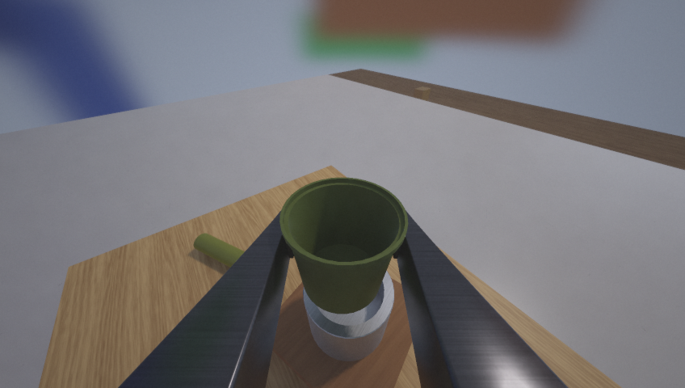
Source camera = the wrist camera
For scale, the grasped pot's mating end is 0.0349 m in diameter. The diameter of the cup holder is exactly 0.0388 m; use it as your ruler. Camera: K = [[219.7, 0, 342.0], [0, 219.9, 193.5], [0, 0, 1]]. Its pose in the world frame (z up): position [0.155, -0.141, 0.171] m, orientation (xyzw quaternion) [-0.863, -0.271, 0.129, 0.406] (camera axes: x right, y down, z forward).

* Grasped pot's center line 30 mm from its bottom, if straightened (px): (341, 229)
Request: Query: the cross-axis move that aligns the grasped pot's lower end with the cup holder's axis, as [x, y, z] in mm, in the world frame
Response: [-1.0, 7.7, 0.0]
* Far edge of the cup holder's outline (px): (348, 256)
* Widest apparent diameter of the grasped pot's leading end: 78 px
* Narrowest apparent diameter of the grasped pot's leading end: 70 px
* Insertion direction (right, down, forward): [0.00, 0.77, 0.64]
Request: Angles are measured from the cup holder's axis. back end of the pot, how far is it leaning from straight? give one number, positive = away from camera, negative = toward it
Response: +3°
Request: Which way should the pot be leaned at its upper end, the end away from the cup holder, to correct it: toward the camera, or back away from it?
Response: Toward the camera
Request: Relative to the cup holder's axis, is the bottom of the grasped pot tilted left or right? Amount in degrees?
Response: Left, 1 deg
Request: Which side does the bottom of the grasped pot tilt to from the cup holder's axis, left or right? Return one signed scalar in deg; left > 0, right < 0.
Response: 1
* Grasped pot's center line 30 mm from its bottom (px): (343, 227)
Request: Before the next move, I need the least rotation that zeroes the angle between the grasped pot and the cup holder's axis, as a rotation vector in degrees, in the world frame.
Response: [3, 0, 0]
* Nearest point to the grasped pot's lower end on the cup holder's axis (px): (349, 260)
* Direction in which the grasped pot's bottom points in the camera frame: [-0.02, 0.80, 0.60]
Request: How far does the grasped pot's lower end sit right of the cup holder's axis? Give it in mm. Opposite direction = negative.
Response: -3.4
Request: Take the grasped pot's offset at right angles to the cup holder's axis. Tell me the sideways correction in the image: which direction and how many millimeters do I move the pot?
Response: Right, 3.4 mm
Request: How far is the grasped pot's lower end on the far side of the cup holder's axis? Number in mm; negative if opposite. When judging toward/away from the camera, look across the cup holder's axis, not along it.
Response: -6.9
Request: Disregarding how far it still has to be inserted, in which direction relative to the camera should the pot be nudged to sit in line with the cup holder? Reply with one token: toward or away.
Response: away
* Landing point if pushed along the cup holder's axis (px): (342, 299)
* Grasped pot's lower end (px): (341, 274)
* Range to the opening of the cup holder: 13.1 cm
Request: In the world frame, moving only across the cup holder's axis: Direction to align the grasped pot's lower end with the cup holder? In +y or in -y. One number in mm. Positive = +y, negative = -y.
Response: 7.7
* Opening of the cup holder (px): (348, 286)
